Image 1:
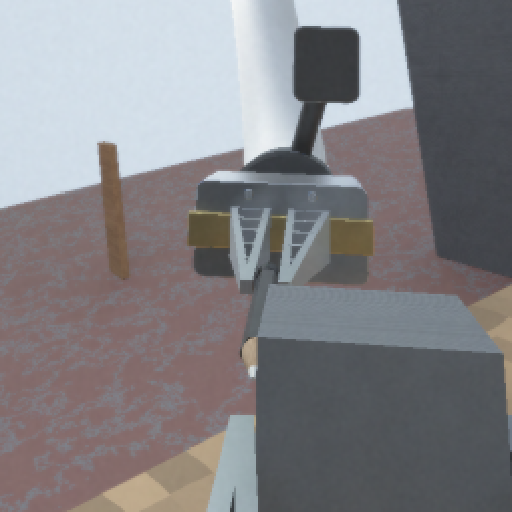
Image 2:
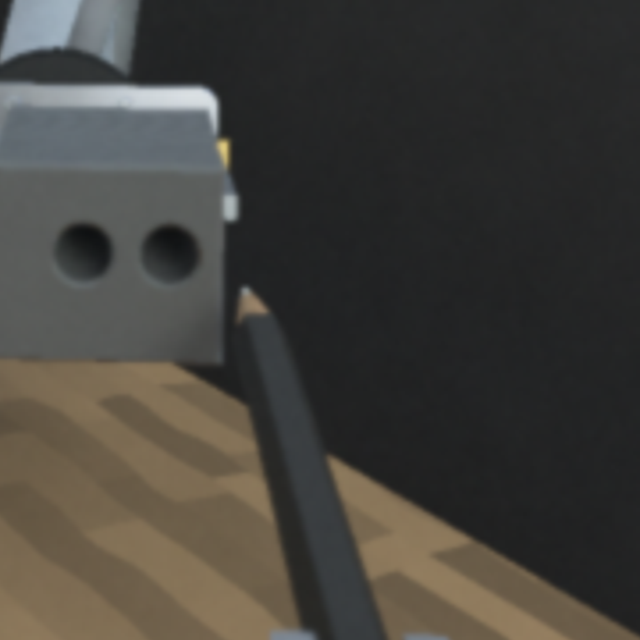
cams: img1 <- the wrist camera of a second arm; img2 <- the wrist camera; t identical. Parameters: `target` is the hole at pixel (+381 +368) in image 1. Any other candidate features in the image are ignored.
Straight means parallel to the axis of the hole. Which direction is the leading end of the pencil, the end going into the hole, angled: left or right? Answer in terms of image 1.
right

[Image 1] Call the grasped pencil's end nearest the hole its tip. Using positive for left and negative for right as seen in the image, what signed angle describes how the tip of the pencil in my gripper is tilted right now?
-2°

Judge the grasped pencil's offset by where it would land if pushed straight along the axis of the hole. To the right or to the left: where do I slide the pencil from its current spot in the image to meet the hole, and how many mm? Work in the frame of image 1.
To the right, 28.5 mm

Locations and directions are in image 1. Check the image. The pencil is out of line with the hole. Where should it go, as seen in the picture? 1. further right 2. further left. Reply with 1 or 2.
1

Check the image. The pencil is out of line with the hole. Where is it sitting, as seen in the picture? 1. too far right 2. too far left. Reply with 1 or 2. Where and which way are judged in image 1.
2

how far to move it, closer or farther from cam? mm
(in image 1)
closer, 3.9 mm
